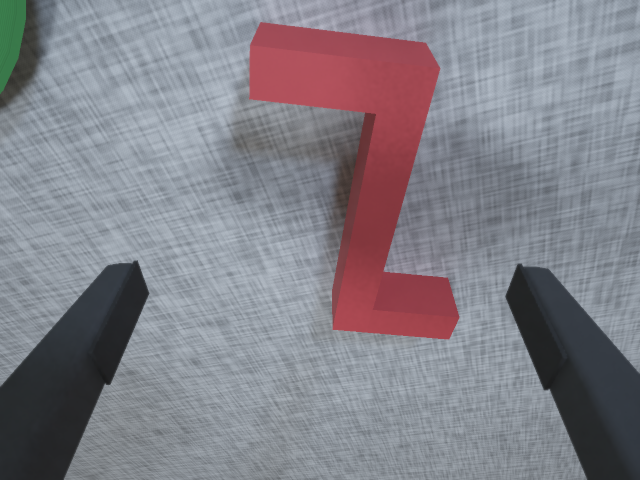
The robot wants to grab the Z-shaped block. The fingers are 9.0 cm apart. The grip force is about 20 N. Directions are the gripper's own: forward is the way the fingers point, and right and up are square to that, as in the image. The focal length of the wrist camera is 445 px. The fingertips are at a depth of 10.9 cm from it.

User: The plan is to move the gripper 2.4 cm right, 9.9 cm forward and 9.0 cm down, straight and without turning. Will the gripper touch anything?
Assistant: No.
